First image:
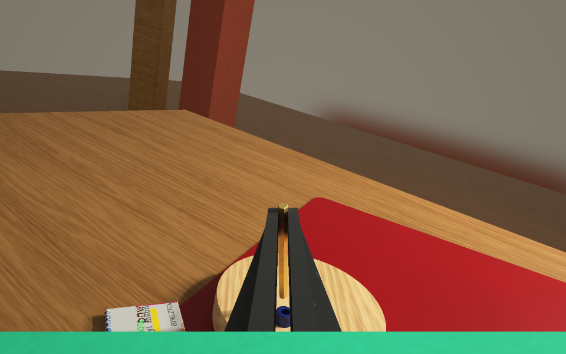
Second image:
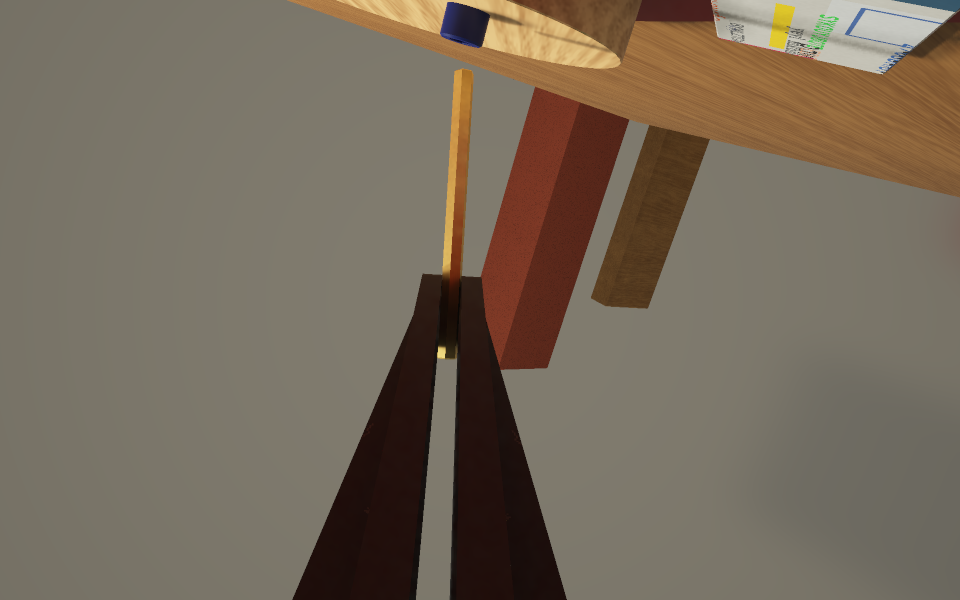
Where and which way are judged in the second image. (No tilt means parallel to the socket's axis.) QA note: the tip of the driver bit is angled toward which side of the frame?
Left
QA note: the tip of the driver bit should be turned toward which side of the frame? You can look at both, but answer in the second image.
Right
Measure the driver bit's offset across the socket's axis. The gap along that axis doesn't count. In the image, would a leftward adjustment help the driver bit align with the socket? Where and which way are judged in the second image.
Yes
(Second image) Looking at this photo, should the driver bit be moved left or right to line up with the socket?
It should be moved left.
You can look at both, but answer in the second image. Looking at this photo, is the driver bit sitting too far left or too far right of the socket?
It's sitting too far right.
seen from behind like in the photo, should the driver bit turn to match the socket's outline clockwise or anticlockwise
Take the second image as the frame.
clockwise
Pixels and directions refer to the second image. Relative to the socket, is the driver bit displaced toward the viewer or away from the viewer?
Away from the viewer
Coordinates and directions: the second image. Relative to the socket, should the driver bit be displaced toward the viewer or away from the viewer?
Toward the viewer
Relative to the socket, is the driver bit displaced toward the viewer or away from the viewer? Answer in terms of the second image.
Away from the viewer
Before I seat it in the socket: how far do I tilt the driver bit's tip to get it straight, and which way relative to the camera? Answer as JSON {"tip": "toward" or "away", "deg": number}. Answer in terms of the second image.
{"tip": "toward", "deg": 19}
